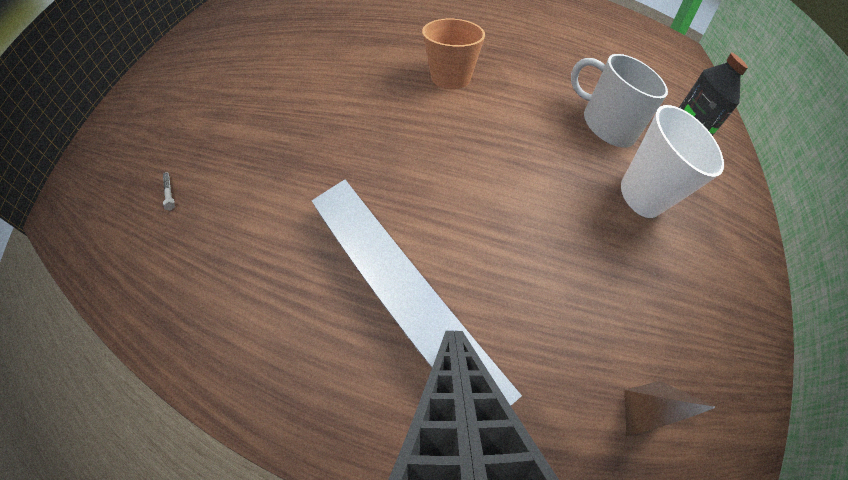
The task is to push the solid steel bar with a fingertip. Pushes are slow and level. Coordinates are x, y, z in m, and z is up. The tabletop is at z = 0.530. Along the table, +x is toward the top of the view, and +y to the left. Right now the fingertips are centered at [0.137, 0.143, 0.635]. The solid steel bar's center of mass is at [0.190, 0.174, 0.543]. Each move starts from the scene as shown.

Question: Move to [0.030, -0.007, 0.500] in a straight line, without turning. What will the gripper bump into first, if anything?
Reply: The table

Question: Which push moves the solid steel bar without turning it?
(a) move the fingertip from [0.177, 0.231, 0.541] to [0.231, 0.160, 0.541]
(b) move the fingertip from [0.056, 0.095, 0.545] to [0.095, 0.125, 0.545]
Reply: (b)

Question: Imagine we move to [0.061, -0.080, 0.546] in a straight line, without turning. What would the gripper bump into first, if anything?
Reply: The solid steel pyramid

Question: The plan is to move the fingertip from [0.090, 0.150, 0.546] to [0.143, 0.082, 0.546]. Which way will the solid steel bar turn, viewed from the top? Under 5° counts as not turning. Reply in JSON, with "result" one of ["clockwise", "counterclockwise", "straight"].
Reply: {"result": "counterclockwise"}

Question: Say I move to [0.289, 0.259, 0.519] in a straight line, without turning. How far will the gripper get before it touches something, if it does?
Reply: About 0.142 m

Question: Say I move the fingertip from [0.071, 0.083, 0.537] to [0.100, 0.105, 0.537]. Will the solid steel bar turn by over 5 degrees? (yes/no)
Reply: no
